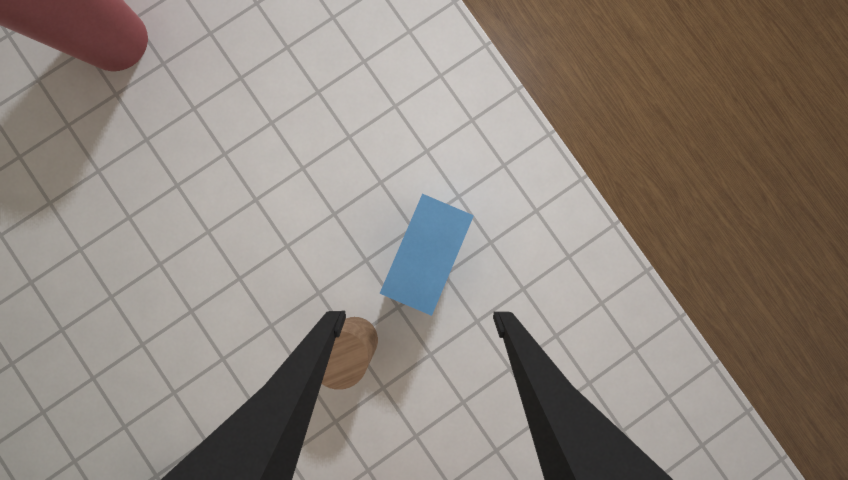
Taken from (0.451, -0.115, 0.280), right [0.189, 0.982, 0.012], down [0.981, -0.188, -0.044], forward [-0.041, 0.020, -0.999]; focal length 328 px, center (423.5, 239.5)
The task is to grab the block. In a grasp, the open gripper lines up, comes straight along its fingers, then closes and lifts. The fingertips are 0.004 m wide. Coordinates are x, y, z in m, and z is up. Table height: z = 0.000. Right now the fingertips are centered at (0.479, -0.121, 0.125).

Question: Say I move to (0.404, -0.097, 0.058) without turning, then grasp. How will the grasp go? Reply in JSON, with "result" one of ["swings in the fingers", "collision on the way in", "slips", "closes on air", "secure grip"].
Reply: {"result": "closes on air"}
